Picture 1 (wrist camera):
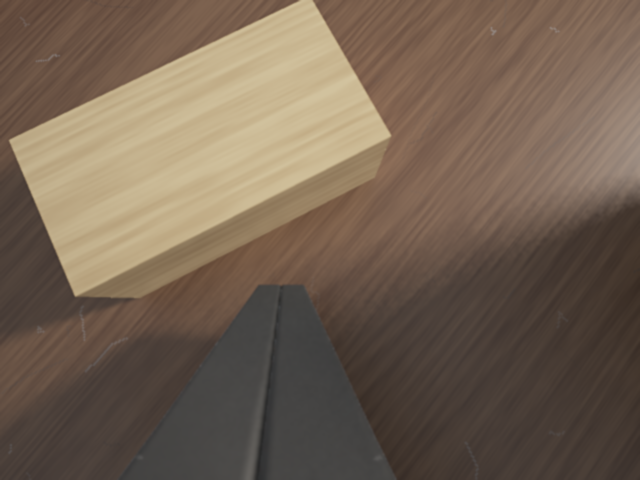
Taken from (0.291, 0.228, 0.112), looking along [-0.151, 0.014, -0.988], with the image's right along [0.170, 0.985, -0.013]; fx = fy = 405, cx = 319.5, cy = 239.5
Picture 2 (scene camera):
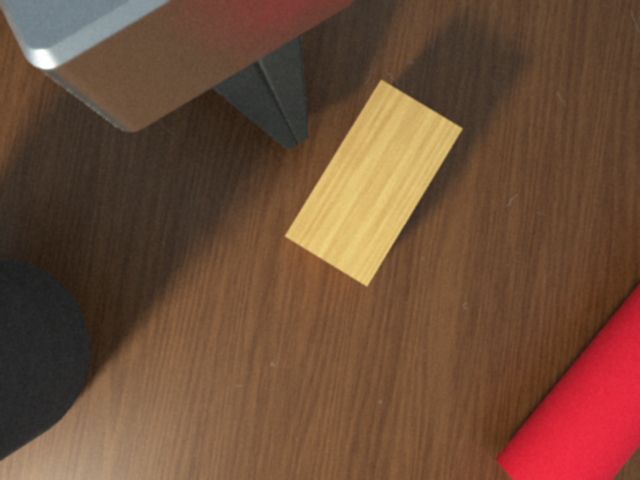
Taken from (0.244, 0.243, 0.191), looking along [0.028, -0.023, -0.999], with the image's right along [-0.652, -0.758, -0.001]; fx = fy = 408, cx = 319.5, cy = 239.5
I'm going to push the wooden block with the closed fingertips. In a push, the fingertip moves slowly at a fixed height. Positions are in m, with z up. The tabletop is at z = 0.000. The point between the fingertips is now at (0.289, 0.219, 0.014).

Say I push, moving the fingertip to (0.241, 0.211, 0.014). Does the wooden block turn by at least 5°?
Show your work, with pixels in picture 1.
The push goes from (283, 300) to (226, 117).
In picture 1, it goes mostly up.
The center of mass is at (216, 161).
The push's line passes right of the center of mass.
Pushing up, right of the center of mass, turns it counterclockwise.
Answer: Yes

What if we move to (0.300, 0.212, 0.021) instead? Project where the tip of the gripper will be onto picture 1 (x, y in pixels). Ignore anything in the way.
(256, 356)

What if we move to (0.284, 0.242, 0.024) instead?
(378, 258)
